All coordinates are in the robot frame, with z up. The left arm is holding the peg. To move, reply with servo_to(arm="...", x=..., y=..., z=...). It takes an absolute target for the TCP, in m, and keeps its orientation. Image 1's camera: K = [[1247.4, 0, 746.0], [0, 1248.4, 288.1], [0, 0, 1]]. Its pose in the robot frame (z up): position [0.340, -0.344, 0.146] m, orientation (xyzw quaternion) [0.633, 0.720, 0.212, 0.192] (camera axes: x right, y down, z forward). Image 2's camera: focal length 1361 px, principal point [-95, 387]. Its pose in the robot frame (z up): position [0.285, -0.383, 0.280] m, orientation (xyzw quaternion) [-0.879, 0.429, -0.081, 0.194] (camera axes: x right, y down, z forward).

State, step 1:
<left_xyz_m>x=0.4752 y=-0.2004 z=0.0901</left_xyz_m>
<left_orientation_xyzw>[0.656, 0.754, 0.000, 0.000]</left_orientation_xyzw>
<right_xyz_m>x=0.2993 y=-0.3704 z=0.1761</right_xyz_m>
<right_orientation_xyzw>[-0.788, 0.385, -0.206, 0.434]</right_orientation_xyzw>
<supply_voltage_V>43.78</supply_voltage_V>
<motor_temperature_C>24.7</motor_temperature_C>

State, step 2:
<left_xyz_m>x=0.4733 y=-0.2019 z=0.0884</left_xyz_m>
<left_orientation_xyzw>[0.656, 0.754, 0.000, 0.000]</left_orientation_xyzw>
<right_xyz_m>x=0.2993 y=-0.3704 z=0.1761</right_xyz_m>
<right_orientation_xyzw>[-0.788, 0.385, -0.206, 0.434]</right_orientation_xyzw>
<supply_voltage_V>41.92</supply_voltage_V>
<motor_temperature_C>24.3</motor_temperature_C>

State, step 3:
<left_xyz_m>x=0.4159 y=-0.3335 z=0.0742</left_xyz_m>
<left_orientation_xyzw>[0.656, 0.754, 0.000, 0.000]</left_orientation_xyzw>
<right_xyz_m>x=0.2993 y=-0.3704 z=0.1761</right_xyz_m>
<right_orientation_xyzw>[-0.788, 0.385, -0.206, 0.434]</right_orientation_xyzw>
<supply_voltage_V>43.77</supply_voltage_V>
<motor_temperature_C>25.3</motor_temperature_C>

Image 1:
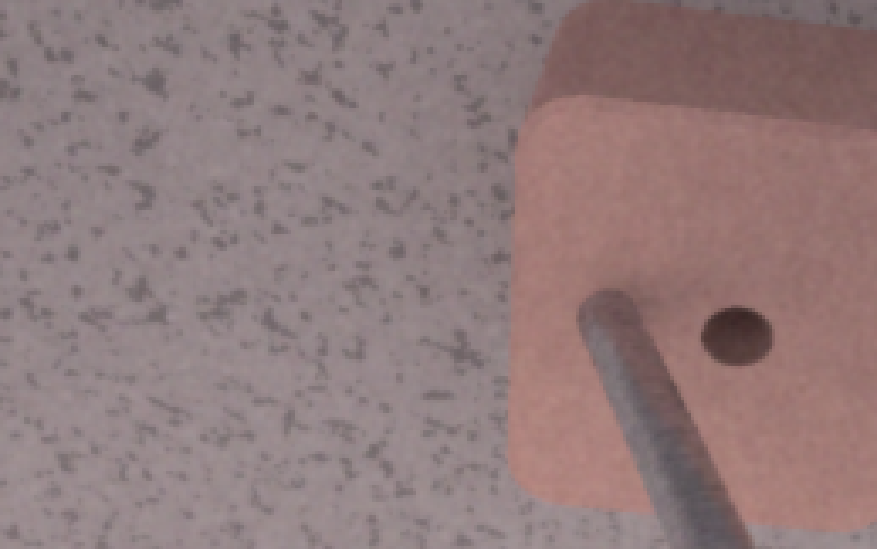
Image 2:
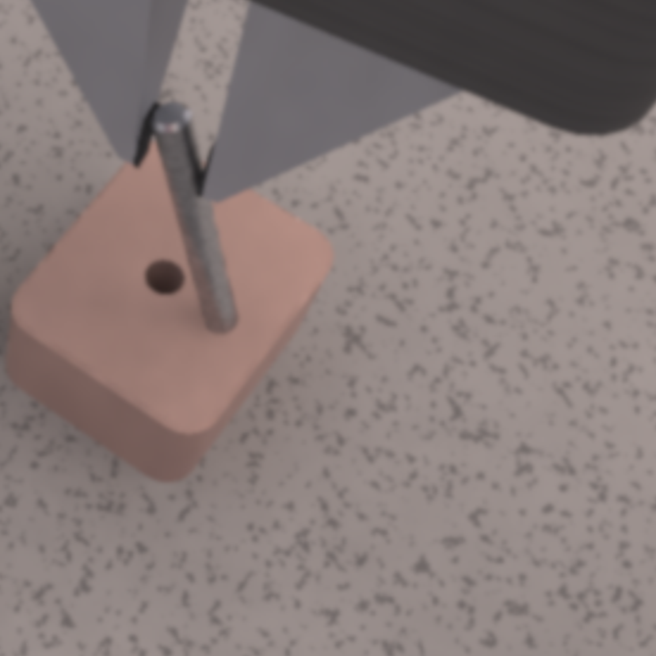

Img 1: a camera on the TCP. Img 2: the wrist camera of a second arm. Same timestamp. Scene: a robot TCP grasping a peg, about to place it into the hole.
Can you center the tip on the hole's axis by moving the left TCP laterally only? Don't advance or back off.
servo_to(arm="left", x=0.4181, y=-0.3182, z=0.0742)

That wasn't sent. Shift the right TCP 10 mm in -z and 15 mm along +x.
servo_to(arm="right", x=0.3143, y=-0.3704, z=0.1661)

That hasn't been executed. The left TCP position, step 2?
x=0.4733 y=-0.2019 z=0.0884
